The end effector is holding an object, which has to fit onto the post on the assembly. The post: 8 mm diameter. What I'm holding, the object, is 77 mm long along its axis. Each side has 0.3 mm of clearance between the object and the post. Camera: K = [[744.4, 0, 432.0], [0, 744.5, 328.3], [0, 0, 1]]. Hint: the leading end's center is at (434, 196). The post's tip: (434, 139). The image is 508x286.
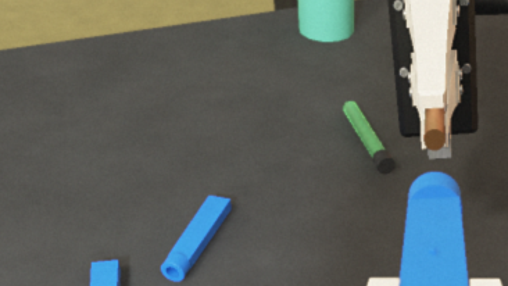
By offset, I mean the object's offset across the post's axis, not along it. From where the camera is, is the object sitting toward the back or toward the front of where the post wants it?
front
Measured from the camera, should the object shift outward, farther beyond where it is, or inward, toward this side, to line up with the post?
Outward
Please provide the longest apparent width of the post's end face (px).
22
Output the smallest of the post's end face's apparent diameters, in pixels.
22
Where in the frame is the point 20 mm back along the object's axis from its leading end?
(434, 226)
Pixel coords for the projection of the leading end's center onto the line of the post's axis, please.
(434, 217)
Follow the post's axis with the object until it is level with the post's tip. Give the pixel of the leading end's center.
(435, 122)
